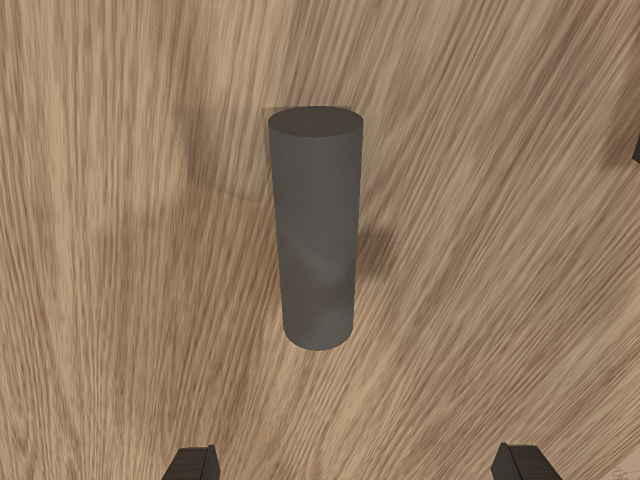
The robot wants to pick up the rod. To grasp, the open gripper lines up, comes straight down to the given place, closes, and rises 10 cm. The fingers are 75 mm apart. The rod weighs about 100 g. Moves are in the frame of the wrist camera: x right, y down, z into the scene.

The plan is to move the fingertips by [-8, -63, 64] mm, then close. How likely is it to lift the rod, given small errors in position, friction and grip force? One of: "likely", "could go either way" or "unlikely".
could go either way

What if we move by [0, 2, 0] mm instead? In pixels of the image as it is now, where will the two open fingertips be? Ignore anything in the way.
[218, 465] and [494, 462]

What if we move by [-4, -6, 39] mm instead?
[232, 385] and [438, 384]
